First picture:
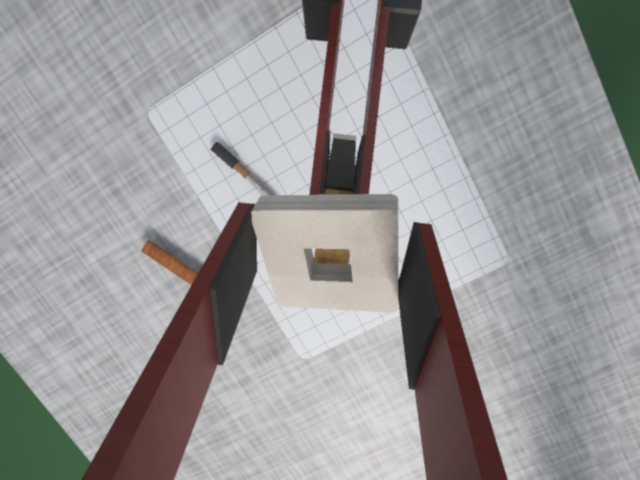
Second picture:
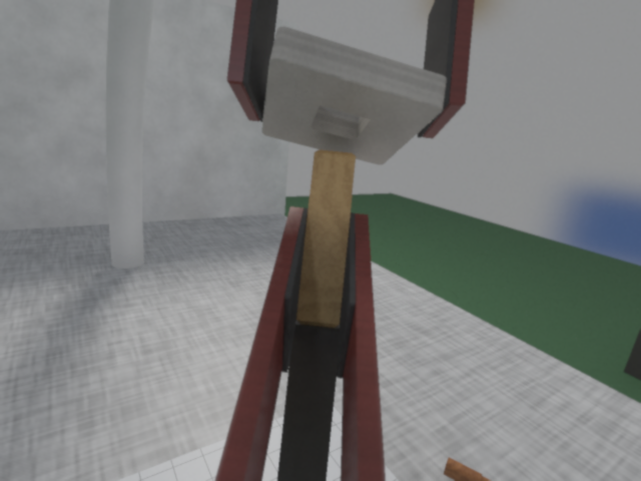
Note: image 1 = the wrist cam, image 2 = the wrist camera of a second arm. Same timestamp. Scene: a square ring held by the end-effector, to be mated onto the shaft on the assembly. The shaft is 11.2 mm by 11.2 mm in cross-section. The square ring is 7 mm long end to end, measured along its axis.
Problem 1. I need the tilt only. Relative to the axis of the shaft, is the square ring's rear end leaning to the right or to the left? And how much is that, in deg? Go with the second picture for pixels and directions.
5° right
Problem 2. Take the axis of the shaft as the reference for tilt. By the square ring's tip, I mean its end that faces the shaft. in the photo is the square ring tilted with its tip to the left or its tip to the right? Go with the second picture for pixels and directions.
left
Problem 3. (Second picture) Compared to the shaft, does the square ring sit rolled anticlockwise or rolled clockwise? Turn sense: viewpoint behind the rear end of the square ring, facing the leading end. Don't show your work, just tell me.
Anticlockwise
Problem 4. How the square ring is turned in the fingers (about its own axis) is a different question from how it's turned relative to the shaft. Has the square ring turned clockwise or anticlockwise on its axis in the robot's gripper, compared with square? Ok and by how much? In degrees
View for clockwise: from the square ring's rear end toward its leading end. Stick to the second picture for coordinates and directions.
11° anticlockwise
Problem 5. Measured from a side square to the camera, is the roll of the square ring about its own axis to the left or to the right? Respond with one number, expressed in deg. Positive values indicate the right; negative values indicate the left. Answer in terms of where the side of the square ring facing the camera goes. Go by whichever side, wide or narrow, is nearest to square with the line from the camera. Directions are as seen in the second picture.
9
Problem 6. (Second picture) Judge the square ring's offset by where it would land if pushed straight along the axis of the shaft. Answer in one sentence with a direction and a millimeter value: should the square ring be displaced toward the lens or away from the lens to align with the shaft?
It should be displaced 11.9 mm away from the lens.
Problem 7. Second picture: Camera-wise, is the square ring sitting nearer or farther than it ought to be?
nearer
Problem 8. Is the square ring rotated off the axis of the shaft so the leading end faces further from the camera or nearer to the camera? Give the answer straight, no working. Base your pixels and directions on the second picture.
Nearer
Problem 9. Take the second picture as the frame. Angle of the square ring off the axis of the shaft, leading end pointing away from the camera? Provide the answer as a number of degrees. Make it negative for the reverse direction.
-7
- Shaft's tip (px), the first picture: (330, 269)
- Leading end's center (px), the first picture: (332, 248)
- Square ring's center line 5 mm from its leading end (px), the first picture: (330, 259)
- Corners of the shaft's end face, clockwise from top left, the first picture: (317, 256), (346, 260), (342, 282), (315, 278)
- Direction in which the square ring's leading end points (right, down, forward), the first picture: [0.18, -0.64, 0.74]
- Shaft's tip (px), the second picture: (334, 155)
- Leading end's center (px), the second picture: (338, 124)
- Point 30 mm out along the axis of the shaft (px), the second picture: (345, 51)
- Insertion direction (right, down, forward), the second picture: [-0.10, 0.99, -0.04]
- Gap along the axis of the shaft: 4.8 mm
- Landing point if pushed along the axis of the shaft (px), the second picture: (336, 143)
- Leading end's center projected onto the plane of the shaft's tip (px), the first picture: (333, 239)
